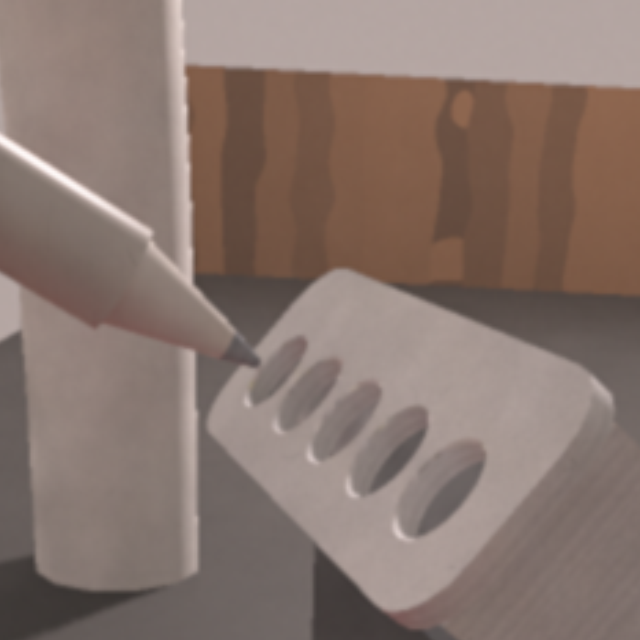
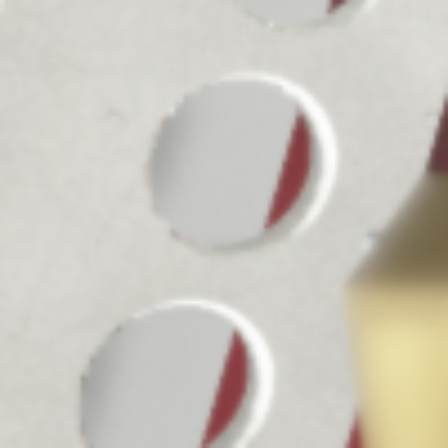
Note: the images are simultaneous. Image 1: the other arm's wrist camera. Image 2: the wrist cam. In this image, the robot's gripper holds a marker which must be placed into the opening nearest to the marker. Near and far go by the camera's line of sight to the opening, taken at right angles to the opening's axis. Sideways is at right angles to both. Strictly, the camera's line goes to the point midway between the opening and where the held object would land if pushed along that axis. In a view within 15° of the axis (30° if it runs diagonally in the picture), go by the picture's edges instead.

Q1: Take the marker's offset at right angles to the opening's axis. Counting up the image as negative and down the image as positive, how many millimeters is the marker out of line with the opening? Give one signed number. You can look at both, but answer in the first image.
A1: +2.7 mm
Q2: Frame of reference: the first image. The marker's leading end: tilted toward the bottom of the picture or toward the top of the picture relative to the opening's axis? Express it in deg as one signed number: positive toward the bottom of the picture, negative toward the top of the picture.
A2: -9
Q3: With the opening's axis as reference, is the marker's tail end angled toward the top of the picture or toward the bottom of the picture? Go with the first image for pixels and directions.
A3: down
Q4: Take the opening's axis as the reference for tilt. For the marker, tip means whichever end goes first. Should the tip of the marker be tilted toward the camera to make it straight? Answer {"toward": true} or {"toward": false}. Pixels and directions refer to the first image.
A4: {"toward": false}
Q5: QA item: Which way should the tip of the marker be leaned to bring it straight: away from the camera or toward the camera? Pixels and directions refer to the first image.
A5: The tip should be leaned 4° away from the camera.
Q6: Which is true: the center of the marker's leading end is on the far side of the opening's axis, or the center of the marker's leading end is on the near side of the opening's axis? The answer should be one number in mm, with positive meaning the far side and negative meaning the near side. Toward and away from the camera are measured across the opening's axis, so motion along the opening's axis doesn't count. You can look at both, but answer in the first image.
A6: 1.8
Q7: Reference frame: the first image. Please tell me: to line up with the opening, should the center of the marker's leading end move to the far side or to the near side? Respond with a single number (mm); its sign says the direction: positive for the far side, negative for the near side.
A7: -1.8
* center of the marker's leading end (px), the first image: x=259, y=364
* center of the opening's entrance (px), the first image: x=387, y=451
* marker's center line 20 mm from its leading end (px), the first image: x=130, y=284
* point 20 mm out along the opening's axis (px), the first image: x=285, y=361
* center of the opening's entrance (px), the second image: x=243, y=166
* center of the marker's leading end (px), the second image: x=371, y=240
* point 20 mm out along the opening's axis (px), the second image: x=336, y=207
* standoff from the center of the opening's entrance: 22.0 mm
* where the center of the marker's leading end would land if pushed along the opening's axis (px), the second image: x=266, y=192
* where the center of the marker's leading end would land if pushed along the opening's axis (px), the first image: x=370, y=462
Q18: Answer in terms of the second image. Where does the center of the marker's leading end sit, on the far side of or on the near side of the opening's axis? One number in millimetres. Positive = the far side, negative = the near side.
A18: 3.0
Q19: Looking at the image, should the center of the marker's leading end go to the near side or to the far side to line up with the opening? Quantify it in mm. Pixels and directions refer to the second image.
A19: 3.0 mm to the near side
